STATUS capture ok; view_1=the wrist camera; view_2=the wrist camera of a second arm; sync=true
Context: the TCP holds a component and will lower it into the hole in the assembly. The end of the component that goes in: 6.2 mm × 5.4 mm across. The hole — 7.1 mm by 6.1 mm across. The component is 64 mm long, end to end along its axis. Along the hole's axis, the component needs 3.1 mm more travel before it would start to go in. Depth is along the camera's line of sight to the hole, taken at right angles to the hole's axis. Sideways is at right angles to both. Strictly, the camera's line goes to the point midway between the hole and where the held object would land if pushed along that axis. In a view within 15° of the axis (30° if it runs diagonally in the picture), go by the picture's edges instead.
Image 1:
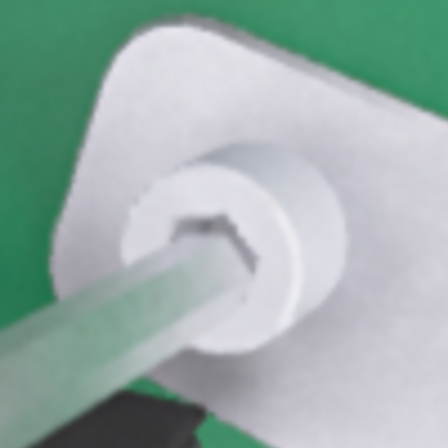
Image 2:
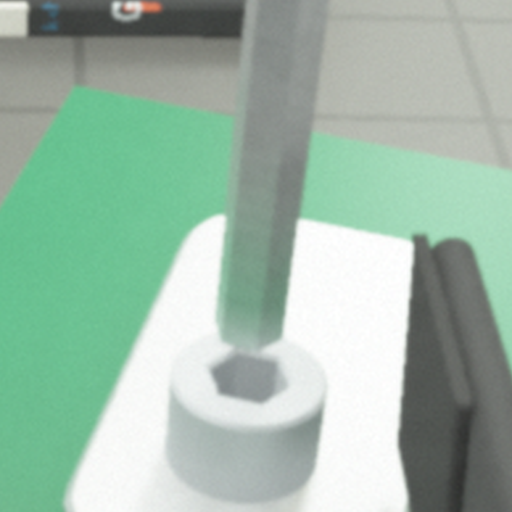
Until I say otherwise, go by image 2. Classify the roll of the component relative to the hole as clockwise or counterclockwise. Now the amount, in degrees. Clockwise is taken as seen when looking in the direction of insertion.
4 deg clockwise
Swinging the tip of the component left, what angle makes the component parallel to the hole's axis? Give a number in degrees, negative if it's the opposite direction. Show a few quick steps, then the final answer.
Tip at (248, 332)
20 mm back along its center line: (272, 128)
If it were straight, that would be at (271, 127)
The difference has a component of 1.5 px right
At about 13.07 px/mm, that's 1.5 / 13.07 = 0.1 mm
Its tail end leans asin(0.1 / 20) = 0° that way
So: 0
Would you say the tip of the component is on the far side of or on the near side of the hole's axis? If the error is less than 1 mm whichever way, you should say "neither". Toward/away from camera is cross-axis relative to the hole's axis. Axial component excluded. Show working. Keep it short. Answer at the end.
Image 2: tip at (248, 332), hole at (249, 375)
Image 1: tip at (211, 273), hole at (206, 261)
Let g be the gap along the axis, d the offset away from image 2's camera, and s the offset to the right in image 2
s ≈ -0.5 mm
In image 2 it looks 3.5 mm out along the axis: 0.78 g + 0.63 d = 3.5
In image 1 it looks 0.1 mm out along the axis: 0.49 g - 0.62 d + 0.61 s = 0.1
Solving: g = 3.1 mm, d = 1.8 mm
So: Far side
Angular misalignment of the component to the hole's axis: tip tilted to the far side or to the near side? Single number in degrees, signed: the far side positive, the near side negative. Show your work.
Tip at (248, 332)
20 mm back along its center line: (272, 128)
If it were straight, that would be at (271, 127)
The difference has a component of 1.4 px to the near side
At about 6.91 px/mm, that's 1.4 / 6.91 = 0.2 mm
Its tail end leans asin(0.2 / 20) = 1° that way, so its tip points to the far side
So: 1
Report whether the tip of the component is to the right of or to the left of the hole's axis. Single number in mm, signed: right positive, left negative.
-0.5
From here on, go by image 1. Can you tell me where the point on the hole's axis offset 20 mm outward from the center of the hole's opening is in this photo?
(59, 345)
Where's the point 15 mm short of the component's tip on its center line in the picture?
(100, 337)
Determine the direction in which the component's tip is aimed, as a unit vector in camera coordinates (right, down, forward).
[0.58, -0.23, 0.78]
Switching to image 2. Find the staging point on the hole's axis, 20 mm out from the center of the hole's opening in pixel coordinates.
(272, 174)
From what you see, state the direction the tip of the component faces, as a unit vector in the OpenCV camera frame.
[-0.06, 0.76, 0.65]
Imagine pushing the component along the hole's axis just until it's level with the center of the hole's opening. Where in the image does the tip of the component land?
(244, 361)
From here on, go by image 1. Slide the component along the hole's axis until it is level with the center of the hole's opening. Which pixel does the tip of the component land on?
(231, 262)
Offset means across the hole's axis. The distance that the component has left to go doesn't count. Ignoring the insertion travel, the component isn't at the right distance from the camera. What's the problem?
It's too close to the camera.
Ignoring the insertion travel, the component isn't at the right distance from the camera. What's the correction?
Move it farther from the camera.
